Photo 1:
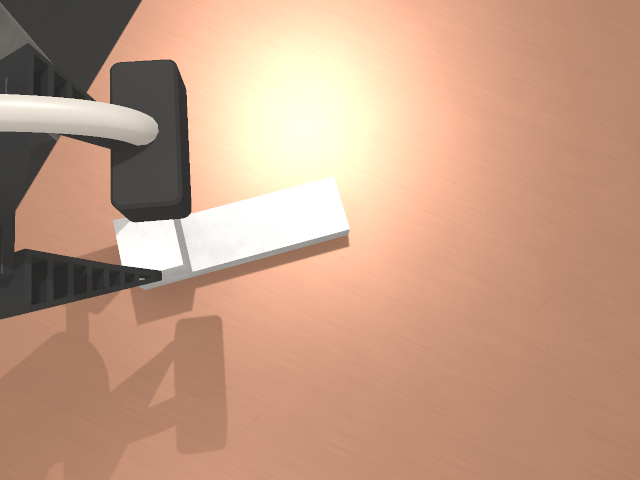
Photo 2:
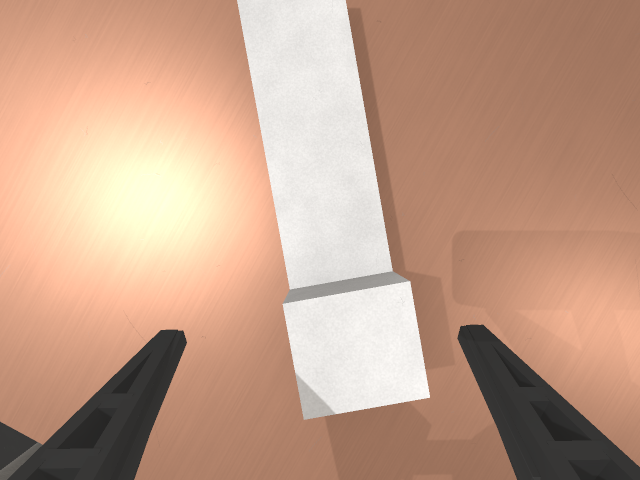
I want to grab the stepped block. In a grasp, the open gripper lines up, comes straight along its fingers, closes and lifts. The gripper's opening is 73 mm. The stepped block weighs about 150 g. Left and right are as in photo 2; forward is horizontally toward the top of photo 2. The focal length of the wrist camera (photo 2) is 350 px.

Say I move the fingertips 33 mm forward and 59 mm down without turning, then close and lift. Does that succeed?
Yes

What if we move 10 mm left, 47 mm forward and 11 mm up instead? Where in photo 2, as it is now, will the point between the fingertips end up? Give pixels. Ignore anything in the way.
(280, 145)

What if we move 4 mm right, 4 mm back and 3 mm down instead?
(334, 343)

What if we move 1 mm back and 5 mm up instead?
(322, 345)

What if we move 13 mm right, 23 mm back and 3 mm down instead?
(369, 413)
